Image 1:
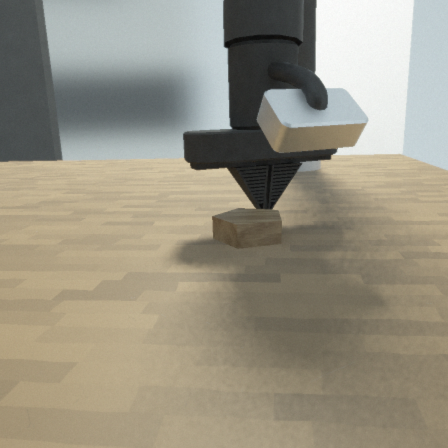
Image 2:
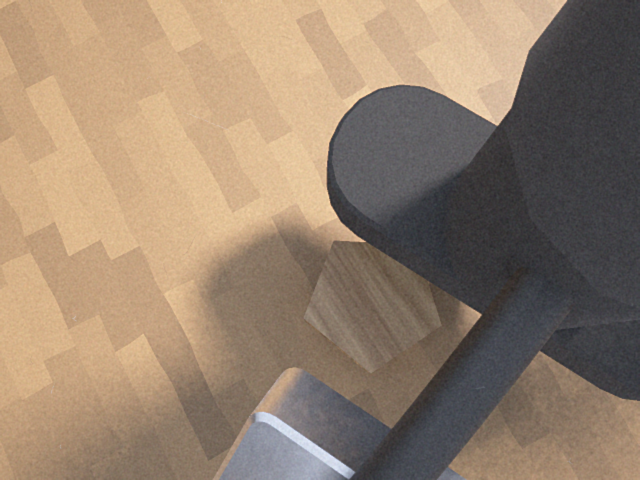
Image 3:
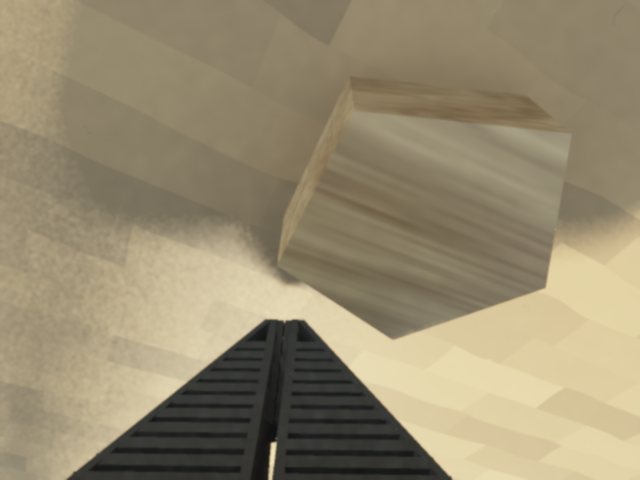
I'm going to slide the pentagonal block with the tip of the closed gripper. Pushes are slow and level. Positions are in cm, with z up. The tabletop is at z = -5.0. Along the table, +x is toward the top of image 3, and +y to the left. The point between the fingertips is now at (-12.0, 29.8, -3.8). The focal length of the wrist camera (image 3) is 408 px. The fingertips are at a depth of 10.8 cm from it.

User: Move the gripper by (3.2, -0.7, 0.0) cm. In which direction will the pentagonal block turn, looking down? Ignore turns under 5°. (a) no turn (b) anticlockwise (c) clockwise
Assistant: c

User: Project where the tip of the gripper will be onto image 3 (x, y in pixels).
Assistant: (309, 235)

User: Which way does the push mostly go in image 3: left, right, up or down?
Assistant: up

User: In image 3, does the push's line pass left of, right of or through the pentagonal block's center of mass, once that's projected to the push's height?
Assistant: Left of it
